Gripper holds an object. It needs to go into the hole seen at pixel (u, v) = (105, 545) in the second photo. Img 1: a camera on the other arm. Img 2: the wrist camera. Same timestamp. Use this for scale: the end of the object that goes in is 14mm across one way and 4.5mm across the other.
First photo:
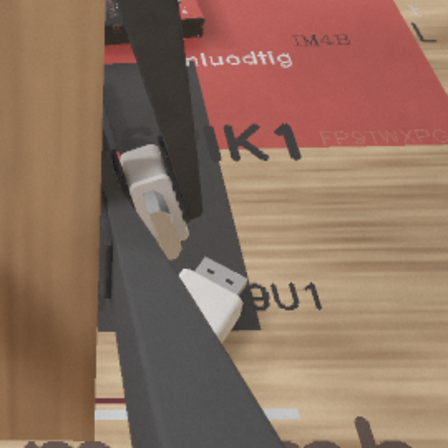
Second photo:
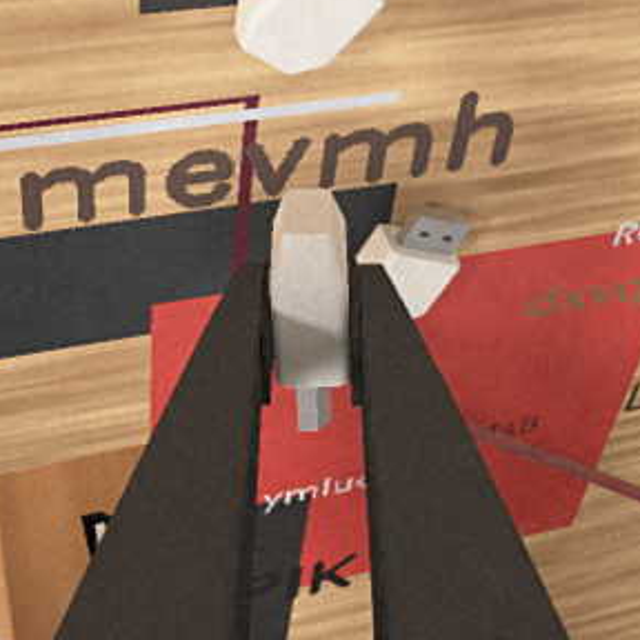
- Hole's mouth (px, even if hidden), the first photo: [32, 283]
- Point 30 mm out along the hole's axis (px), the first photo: [29, 209]
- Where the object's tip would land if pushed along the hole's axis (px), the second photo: [315, 499]

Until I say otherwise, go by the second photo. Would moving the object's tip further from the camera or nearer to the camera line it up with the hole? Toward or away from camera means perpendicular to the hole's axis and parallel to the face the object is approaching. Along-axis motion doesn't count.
Nearer

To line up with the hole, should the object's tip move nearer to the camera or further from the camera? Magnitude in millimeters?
6.5 mm nearer

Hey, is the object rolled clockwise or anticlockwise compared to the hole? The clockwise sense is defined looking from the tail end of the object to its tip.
Clockwise

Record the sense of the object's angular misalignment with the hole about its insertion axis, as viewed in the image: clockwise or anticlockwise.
clockwise
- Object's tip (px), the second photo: [314, 399]
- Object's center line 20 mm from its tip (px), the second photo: [310, 279]
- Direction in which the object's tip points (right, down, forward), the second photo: [0.05, 0.92, 0.38]
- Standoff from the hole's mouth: 17.6 mm
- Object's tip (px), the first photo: [167, 235]
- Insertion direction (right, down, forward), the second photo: [0.02, 0.94, 0.35]

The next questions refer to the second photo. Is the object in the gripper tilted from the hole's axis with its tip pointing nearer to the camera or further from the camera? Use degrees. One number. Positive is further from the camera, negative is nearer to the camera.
+1

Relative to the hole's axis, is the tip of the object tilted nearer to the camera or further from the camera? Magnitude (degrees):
1° further
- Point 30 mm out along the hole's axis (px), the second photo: [90, 365]
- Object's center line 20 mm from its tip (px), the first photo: [151, 189]
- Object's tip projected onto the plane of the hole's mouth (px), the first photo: [180, 281]
